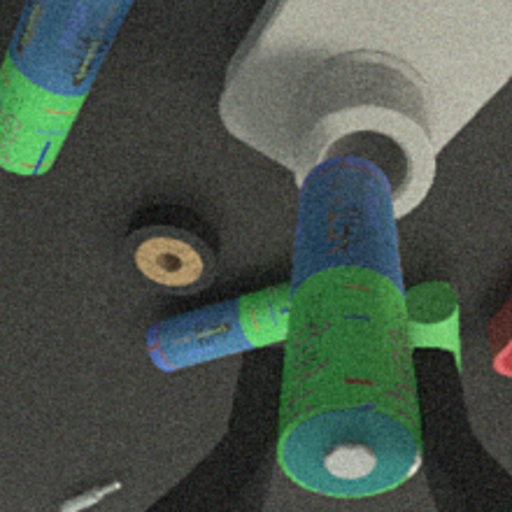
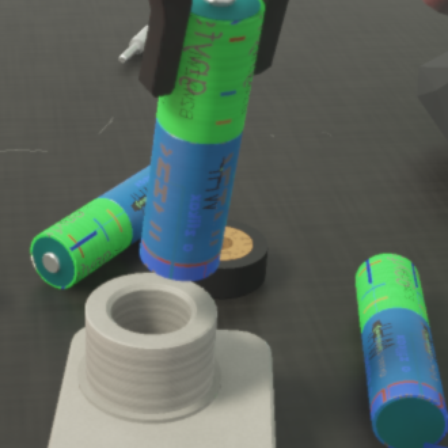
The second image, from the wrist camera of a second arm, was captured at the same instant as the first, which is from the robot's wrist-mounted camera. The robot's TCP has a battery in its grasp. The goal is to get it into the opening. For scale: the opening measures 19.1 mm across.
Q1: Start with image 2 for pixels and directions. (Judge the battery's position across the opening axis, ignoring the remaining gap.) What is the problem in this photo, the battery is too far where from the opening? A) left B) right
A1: B
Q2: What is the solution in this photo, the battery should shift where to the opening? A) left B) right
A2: A
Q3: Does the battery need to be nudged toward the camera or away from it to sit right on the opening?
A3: Away from it
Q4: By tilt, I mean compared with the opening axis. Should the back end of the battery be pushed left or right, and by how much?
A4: Left, 5°
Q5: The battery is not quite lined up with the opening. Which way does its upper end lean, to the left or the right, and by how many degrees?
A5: To the right, 5°
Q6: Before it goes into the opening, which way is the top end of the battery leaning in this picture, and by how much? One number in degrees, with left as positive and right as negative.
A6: -5°
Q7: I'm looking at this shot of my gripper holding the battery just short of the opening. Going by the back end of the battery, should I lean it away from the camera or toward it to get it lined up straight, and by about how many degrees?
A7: Away from the camera, 8°
